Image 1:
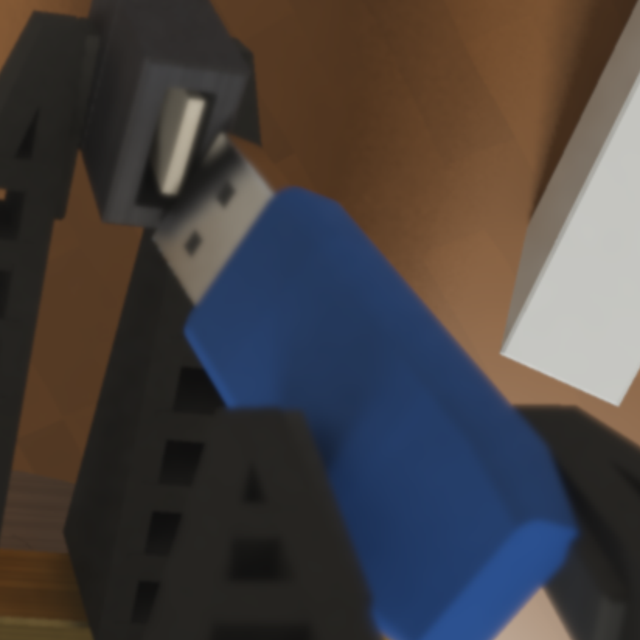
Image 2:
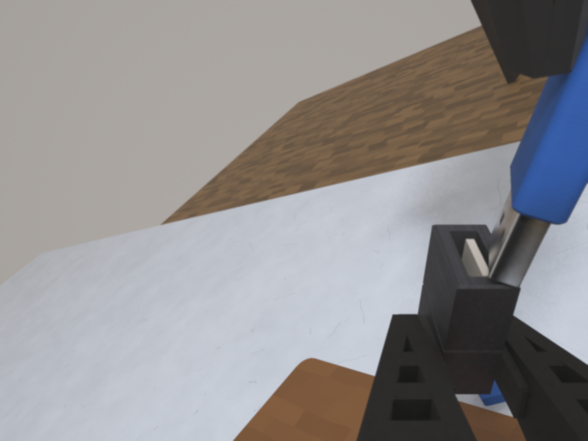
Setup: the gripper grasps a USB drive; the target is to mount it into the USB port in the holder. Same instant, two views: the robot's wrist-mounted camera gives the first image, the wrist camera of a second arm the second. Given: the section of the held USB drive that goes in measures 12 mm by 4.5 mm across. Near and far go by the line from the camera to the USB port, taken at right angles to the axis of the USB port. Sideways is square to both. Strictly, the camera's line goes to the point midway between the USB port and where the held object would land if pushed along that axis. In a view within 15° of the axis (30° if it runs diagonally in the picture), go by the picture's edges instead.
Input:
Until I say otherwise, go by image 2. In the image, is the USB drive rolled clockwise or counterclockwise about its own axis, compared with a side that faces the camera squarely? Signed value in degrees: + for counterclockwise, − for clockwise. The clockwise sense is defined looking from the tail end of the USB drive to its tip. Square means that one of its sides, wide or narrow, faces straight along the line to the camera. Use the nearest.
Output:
13
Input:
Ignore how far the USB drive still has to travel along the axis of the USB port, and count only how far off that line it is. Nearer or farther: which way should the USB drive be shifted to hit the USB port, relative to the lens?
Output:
Farther
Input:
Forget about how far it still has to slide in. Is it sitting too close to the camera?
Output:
Yes
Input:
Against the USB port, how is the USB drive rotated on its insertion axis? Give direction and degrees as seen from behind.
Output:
Clockwise 18°
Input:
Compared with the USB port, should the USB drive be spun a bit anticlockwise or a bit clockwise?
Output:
anticlockwise
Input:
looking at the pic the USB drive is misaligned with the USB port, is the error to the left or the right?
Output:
to the right
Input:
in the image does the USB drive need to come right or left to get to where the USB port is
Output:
left
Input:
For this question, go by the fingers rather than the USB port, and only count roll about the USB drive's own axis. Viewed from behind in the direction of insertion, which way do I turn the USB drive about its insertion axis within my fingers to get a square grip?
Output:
Anticlockwise
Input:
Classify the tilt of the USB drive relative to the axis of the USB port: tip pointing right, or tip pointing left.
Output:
Left
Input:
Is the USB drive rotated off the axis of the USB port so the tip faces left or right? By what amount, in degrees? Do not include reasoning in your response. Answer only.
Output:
Left, 9°
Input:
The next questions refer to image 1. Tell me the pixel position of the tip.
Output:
(204, 191)
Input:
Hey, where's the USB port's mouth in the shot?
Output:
(175, 150)
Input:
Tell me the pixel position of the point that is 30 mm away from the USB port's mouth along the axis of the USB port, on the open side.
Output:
(263, 360)
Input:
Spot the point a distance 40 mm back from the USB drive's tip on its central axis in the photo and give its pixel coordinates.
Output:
(434, 511)
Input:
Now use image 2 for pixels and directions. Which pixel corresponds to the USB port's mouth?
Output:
(473, 252)
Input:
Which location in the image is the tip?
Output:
(503, 261)
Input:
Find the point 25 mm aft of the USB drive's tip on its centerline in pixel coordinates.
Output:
(575, 108)
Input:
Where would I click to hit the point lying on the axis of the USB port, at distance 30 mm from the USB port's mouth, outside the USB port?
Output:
(514, 64)
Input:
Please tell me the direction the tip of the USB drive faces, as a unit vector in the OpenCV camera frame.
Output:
[-0.17, 0.83, 0.54]
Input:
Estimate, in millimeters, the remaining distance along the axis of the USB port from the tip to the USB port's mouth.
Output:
0.7 mm
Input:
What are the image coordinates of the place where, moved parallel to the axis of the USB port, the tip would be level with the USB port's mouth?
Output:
(502, 265)
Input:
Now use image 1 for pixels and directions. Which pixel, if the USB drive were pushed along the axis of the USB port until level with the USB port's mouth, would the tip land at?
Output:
(202, 187)
